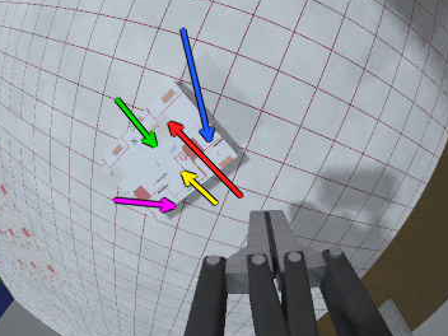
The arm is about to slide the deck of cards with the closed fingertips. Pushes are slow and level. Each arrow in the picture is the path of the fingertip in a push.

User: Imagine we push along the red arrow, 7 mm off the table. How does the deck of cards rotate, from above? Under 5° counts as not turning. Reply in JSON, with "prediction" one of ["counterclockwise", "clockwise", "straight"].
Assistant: {"prediction": "counterclockwise"}
